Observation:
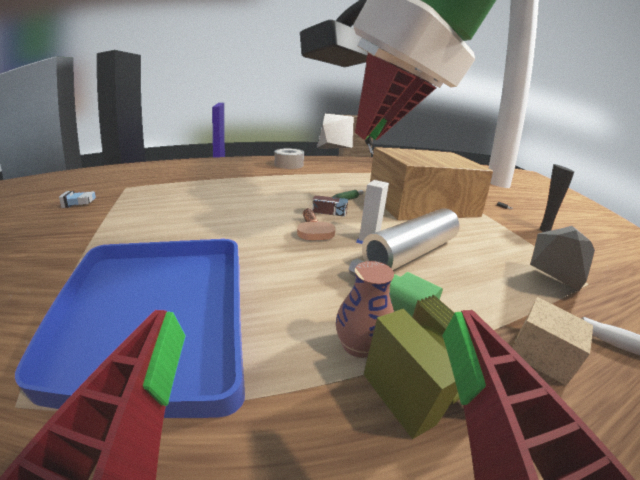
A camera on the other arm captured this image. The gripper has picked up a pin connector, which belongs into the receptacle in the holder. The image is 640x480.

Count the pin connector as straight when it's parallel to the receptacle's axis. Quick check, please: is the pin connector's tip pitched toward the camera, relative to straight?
Yes
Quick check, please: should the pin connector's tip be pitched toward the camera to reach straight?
No
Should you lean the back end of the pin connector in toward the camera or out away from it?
toward
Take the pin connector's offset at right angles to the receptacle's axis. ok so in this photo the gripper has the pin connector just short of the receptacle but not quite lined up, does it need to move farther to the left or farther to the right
farther to the right
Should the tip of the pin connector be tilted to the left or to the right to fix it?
The tip should be tilted to the left.
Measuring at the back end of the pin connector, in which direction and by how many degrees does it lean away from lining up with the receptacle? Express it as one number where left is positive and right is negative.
+24°
